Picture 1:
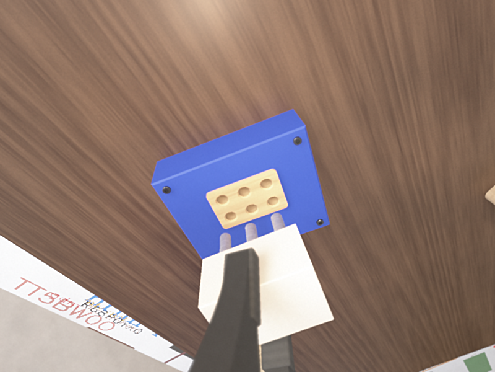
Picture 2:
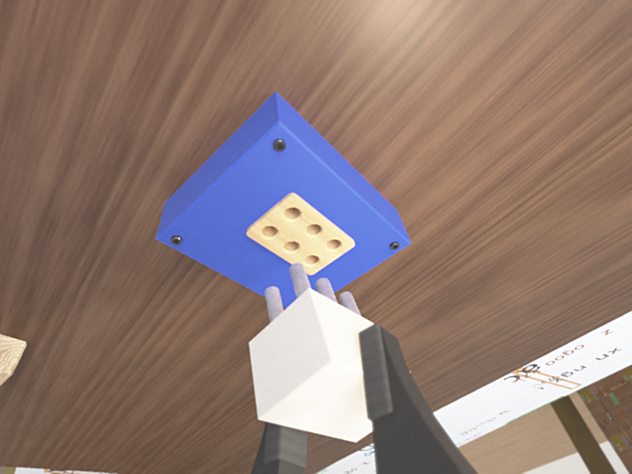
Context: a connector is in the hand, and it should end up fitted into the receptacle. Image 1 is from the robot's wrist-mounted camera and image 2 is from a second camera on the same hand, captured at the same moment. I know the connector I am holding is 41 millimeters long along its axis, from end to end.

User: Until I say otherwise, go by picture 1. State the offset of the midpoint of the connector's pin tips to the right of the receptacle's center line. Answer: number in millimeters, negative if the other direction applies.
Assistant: -0.1

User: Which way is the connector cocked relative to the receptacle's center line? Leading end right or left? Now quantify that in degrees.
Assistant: 1° right

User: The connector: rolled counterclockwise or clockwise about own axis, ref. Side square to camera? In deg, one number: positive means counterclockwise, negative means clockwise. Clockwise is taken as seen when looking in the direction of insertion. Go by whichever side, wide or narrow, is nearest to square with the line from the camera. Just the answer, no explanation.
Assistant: 14

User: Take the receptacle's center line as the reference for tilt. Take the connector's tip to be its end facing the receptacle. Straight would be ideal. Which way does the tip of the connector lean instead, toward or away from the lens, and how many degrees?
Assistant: Away from the lens, 9°
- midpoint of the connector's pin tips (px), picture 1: [255, 237]
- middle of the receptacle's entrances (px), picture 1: [248, 201]
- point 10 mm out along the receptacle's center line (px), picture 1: [250, 213]
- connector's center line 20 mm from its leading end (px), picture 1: [261, 268]
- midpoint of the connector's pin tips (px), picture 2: [309, 294]
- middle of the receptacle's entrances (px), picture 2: [302, 239]
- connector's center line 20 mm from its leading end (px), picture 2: [324, 341]
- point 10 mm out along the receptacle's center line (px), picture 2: [305, 257]
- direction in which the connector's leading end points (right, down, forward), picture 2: [-0.24, -0.60, 0.77]
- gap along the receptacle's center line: 27.1 mm
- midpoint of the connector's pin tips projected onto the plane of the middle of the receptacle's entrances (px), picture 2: [302, 239]
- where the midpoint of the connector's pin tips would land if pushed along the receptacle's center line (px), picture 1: [248, 201]

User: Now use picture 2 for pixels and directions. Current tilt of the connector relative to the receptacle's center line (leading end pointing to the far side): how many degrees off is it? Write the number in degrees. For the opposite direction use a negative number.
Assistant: 5

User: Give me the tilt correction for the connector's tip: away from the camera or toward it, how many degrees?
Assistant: Toward the camera, 5°
